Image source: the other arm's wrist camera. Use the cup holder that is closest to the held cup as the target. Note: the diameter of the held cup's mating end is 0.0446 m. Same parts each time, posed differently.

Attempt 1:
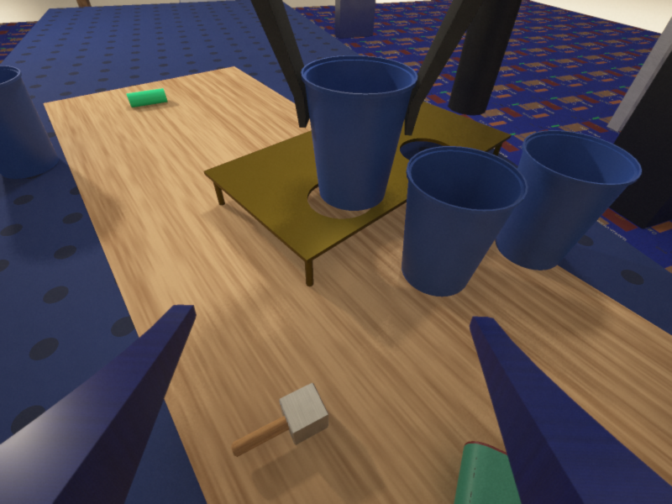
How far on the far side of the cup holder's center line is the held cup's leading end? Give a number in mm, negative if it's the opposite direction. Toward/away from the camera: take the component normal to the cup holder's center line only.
-0.9

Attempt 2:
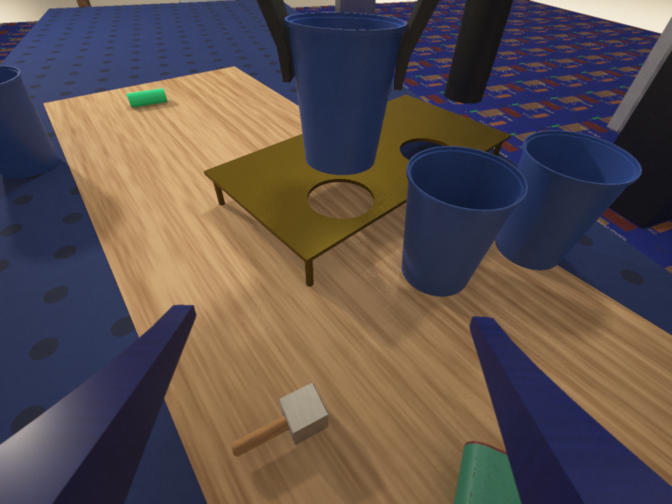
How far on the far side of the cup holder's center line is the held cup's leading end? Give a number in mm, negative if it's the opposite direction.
2.8

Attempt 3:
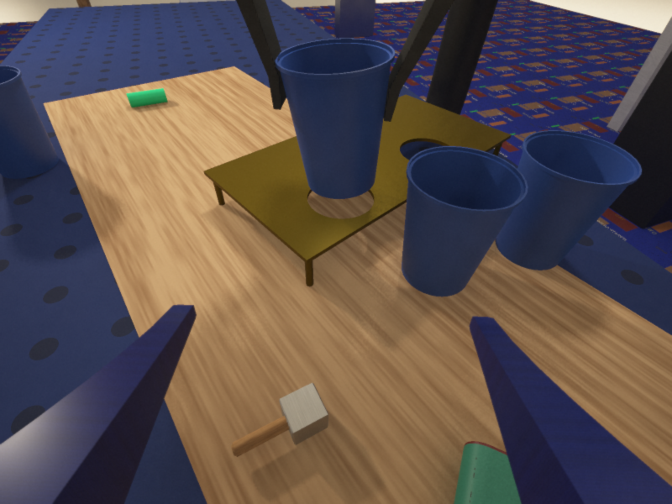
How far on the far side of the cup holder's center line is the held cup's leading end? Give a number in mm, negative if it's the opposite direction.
-0.4

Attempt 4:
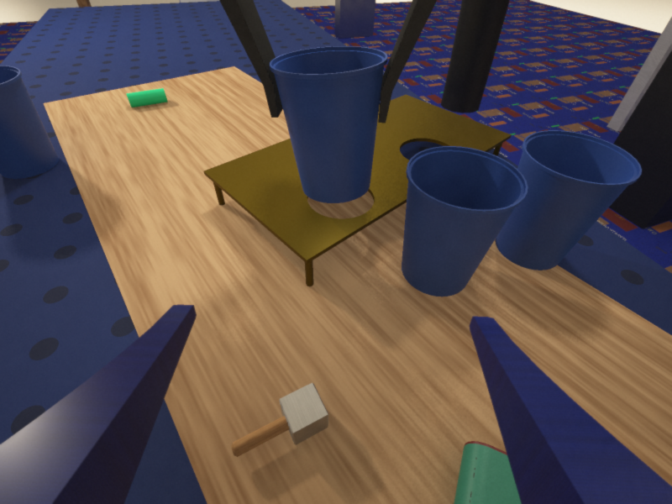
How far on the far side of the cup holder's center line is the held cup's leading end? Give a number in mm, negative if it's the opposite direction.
-3.8

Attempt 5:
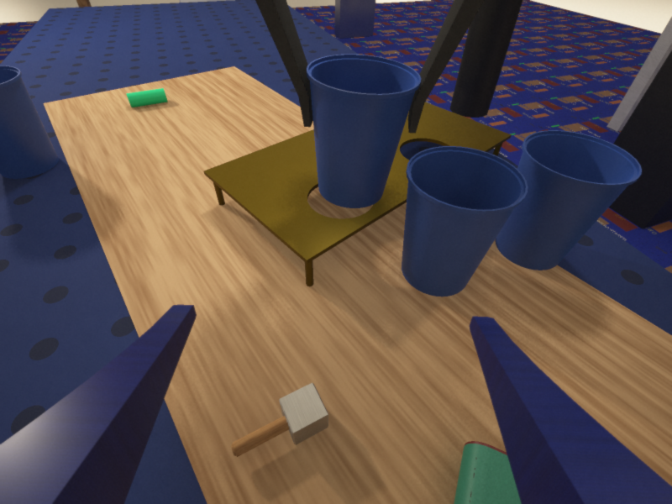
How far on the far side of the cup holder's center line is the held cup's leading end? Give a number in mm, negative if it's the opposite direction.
2.7

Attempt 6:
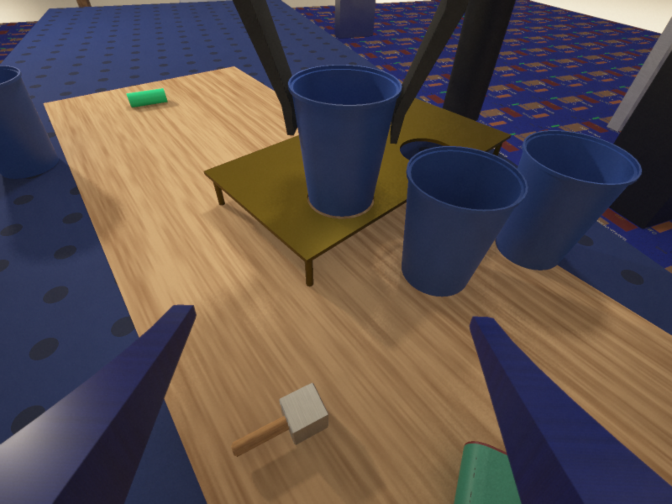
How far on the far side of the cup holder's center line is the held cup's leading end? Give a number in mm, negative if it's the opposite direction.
0.0

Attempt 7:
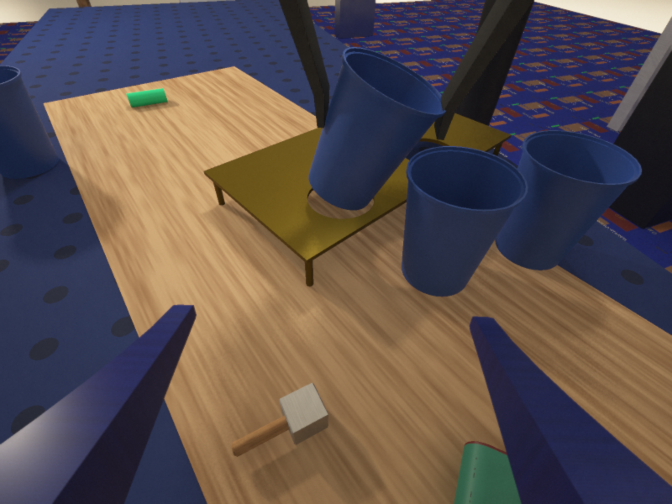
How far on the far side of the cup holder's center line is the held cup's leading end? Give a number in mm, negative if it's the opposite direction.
-2.5

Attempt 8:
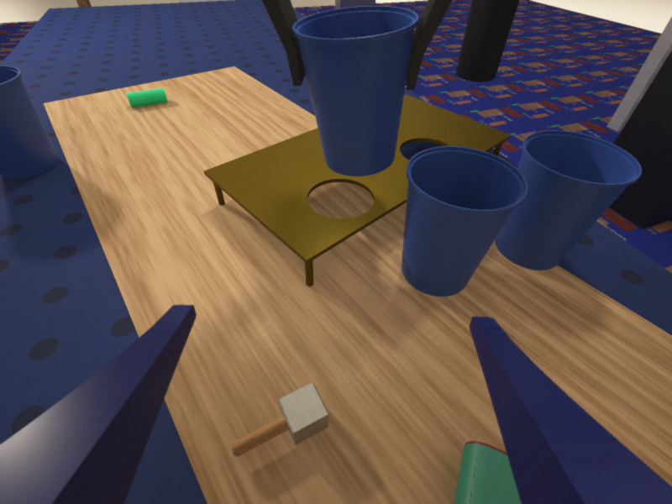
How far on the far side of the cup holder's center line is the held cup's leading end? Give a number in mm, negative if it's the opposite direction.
3.8
